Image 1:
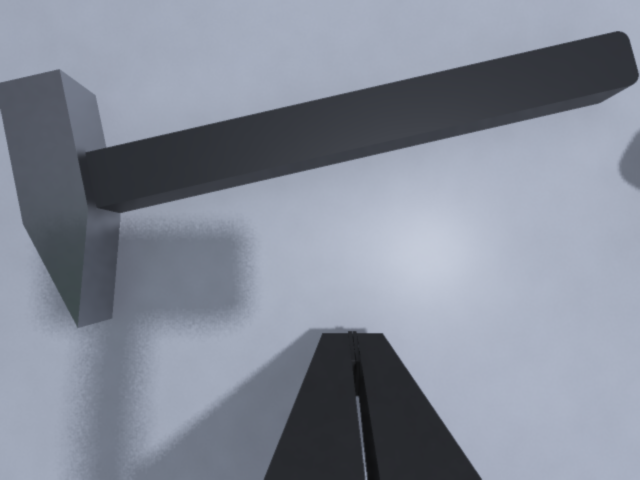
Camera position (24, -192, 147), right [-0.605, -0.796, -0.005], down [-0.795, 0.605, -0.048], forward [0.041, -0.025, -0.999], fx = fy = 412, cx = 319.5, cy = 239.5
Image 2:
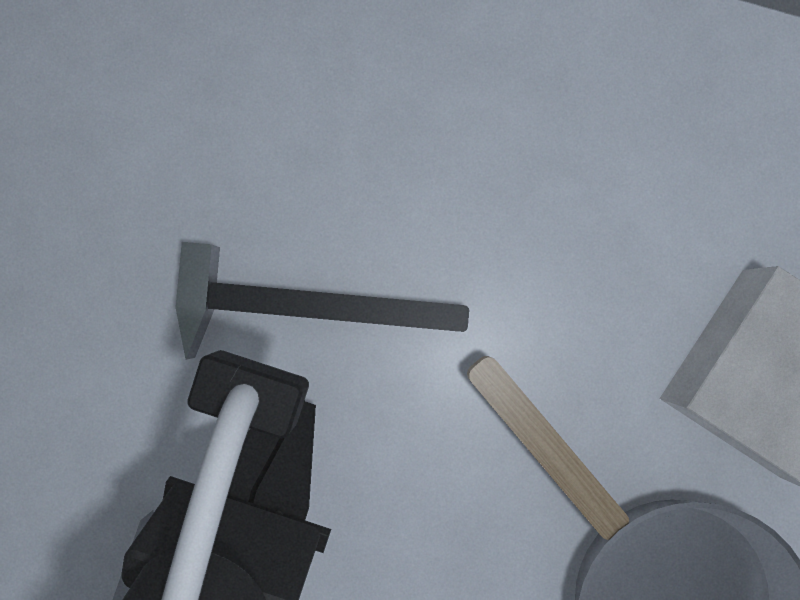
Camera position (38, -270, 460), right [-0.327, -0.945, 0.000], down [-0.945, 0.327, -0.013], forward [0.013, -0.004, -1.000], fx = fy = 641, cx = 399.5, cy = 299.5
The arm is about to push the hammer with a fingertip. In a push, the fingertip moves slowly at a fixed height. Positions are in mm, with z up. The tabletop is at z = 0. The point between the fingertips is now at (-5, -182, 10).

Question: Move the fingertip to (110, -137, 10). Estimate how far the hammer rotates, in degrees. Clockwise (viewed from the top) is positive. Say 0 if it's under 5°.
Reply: 21
